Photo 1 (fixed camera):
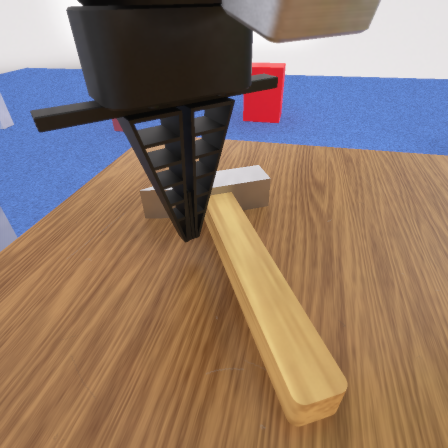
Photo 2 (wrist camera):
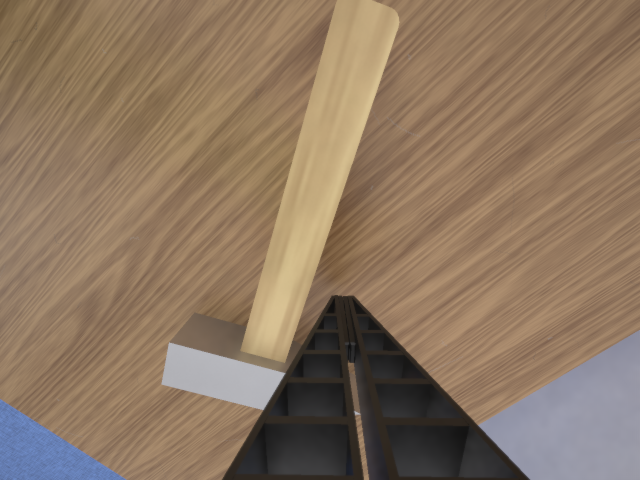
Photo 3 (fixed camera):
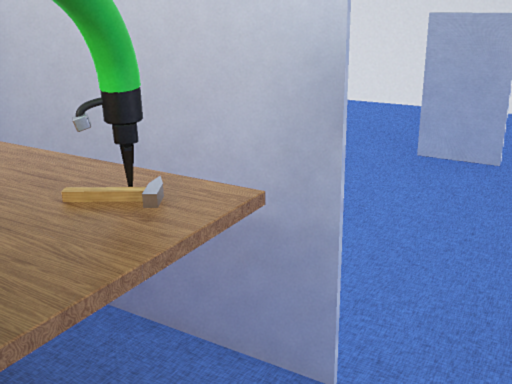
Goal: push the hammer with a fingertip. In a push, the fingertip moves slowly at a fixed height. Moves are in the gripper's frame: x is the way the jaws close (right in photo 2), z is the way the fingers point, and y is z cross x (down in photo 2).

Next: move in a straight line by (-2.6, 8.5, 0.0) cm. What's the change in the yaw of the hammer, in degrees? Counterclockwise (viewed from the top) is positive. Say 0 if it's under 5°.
-44

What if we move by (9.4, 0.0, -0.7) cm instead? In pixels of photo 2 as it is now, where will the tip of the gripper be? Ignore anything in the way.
(545, 312)

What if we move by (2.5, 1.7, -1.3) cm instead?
(396, 351)
